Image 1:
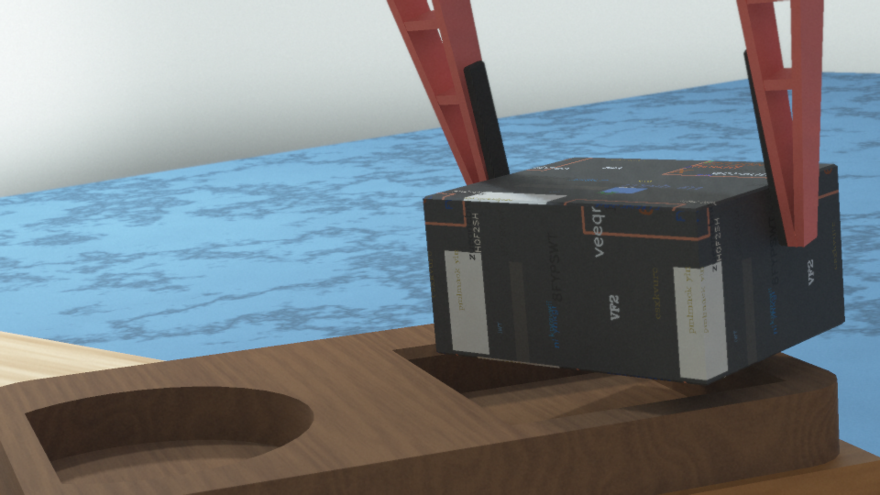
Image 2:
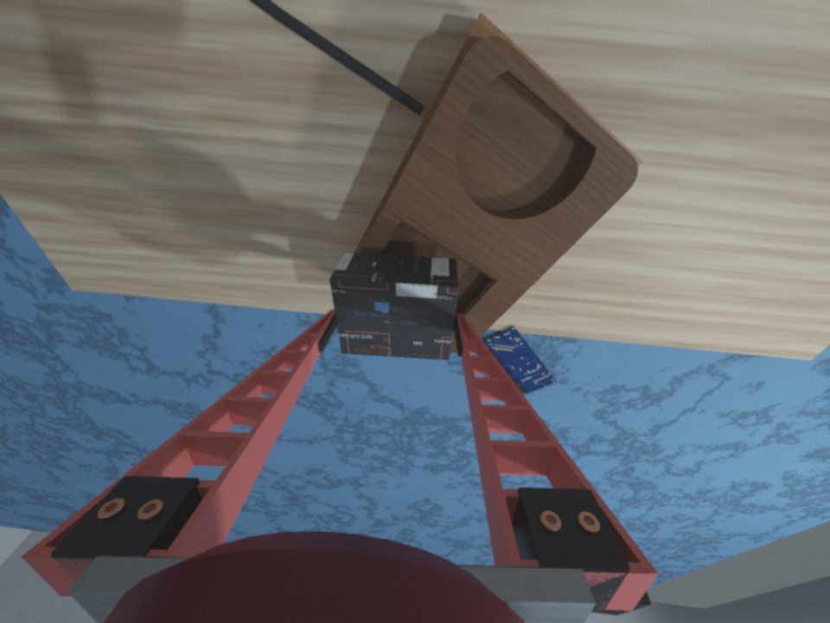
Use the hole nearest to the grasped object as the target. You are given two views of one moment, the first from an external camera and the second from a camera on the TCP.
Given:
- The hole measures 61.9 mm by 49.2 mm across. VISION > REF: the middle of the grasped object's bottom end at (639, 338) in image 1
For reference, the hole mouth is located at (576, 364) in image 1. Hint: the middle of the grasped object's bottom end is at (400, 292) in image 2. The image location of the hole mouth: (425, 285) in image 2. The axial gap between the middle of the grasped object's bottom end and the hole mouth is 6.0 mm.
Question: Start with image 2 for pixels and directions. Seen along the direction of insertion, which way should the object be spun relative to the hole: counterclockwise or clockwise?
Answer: It should be spun clockwise.
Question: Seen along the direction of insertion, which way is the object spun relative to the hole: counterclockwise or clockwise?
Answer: It's spun counterclockwise.
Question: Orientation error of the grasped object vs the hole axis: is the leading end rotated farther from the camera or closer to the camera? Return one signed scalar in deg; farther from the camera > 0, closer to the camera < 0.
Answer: 1
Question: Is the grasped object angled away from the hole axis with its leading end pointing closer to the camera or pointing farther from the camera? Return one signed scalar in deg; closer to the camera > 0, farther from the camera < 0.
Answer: -1
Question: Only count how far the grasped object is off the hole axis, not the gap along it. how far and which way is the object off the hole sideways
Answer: 13.4 mm left
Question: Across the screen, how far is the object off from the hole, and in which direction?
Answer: 13.4 mm to the left
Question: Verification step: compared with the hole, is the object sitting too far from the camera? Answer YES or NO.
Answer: YES
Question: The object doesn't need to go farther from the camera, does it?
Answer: No, it doesn't.
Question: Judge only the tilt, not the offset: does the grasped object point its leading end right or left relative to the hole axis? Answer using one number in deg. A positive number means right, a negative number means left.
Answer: -1
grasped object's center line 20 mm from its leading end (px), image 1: (632, 233)
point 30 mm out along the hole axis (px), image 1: (567, 209)
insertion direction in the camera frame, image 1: [0.07, 0.98, 0.17]
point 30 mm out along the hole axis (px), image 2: (421, 316)
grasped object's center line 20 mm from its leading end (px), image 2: (396, 312)
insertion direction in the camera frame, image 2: [0.06, -0.62, 0.78]
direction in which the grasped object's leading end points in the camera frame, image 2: [0.05, -0.61, 0.79]
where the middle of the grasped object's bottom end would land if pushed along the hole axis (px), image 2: (401, 286)
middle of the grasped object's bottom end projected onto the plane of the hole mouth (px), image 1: (641, 370)
